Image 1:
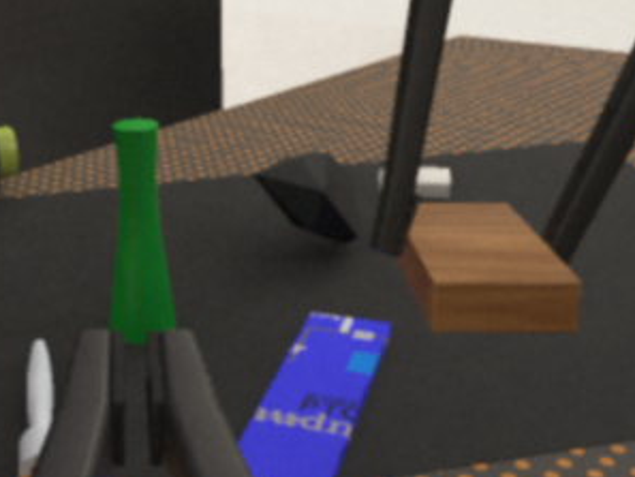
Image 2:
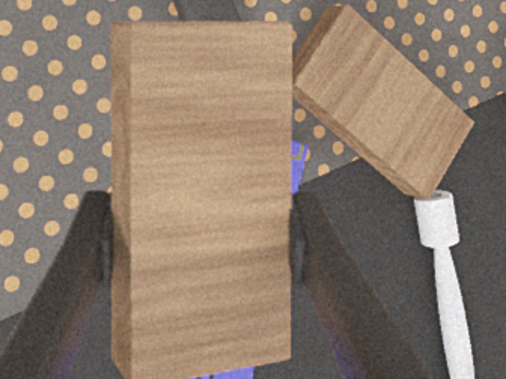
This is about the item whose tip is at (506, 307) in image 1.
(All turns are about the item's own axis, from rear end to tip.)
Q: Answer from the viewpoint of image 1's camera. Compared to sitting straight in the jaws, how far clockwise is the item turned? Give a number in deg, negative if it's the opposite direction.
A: -21
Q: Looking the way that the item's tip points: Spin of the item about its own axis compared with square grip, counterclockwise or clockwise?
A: clockwise
